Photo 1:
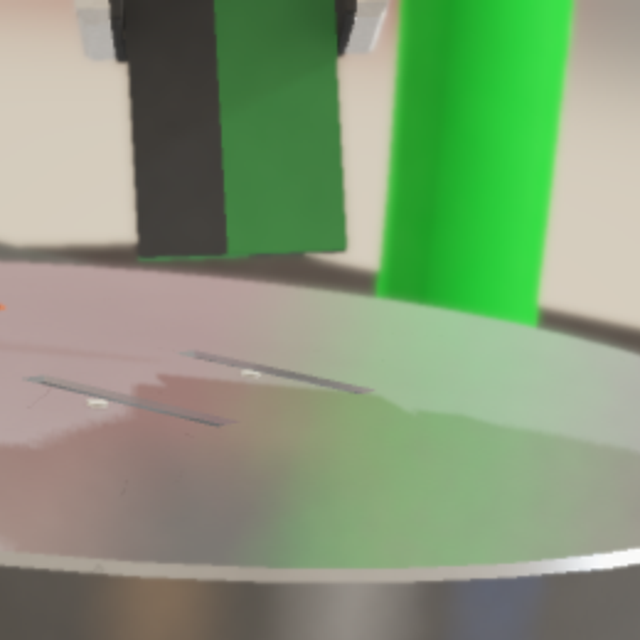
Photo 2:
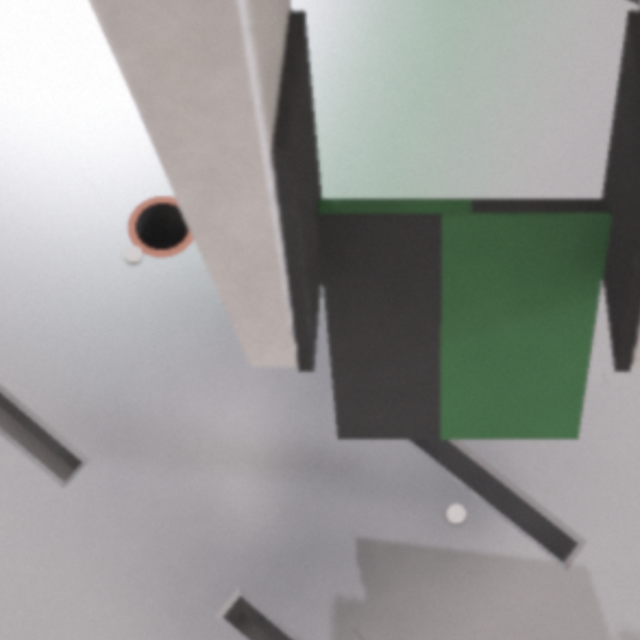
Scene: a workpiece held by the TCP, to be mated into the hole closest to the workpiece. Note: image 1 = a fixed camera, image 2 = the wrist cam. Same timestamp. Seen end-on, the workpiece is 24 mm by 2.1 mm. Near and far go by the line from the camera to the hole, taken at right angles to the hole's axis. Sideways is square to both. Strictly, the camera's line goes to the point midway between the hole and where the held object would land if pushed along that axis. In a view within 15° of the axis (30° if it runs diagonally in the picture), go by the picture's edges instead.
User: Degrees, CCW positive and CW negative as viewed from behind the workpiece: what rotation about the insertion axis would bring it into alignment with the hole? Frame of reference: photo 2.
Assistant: -37°
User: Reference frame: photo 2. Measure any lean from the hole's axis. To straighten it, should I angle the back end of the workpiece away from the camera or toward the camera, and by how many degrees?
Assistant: Toward the camera, 13 degrees
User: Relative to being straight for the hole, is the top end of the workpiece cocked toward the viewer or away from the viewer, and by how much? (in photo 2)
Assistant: Away from the viewer, 13°
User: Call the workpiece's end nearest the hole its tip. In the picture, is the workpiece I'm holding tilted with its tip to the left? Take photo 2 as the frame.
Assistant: No
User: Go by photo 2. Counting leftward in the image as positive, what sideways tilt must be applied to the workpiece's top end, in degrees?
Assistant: -15°
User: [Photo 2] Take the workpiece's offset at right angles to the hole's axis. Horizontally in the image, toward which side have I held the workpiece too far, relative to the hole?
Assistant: The left.
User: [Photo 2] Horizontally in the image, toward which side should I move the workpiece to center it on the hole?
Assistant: The right.
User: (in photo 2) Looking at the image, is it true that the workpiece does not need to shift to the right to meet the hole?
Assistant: No
